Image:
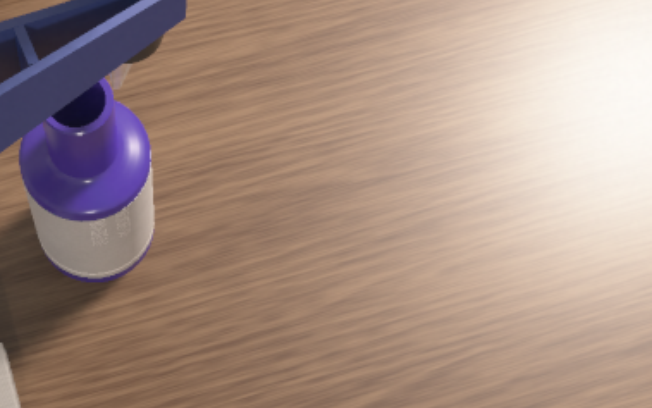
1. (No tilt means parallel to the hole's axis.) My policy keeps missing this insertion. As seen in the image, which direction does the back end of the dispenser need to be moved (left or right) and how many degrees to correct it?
Left, 6 degrees
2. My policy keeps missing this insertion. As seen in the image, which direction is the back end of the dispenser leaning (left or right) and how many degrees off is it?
Right, 6 degrees
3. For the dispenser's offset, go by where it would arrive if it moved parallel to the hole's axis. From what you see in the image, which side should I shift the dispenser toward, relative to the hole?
The left
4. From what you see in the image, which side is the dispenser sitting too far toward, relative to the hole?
The right
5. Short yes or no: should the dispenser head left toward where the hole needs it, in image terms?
Yes
